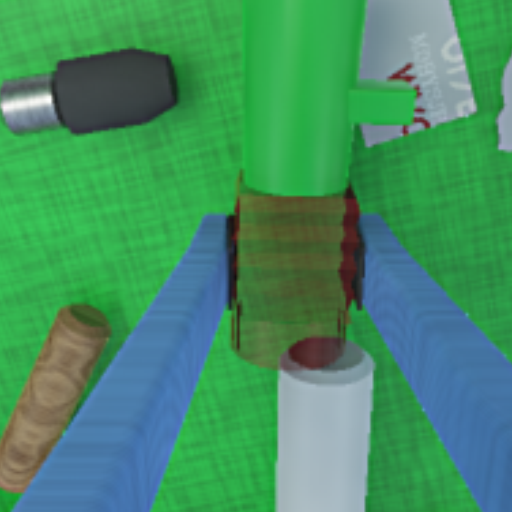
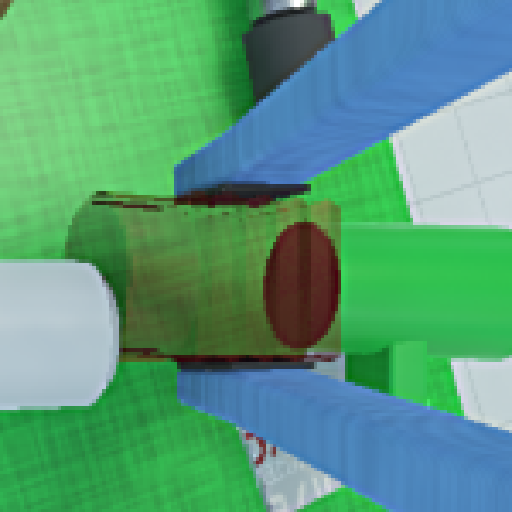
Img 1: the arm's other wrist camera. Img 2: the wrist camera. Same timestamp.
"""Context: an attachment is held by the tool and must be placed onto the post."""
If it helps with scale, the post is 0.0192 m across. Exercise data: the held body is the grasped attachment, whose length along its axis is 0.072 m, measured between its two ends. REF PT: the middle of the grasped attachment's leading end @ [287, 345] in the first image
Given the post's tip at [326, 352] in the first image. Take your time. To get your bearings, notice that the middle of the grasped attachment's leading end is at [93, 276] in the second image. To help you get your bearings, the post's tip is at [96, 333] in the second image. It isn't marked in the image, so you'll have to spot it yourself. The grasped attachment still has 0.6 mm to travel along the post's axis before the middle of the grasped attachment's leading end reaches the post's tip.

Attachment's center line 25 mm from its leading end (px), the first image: [293, 228]
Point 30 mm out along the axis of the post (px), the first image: [332, 211]
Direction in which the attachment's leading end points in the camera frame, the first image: [-0.03, 0.94, 0.34]
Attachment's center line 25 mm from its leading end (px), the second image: [248, 283]
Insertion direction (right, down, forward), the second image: [-0.92, 0.00, -0.38]
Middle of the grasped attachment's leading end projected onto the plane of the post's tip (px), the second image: [89, 276]
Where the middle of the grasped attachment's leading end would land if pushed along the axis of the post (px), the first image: [287, 348]
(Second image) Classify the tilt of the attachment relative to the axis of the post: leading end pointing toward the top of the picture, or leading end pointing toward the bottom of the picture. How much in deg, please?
2 deg up
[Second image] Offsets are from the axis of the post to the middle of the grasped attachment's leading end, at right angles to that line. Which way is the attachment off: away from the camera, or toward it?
away
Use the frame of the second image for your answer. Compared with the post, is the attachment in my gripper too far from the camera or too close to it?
It's too far from the camera.
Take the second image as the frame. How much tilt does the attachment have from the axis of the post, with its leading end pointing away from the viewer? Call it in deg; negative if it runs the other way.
-2
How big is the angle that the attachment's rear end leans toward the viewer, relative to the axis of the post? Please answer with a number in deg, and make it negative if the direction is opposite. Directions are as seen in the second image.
-2
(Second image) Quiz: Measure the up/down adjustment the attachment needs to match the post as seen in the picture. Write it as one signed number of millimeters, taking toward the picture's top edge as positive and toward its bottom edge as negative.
-7.8 mm
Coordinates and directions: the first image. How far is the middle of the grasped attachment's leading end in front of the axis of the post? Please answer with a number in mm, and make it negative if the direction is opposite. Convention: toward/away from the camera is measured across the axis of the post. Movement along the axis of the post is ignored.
-1.5
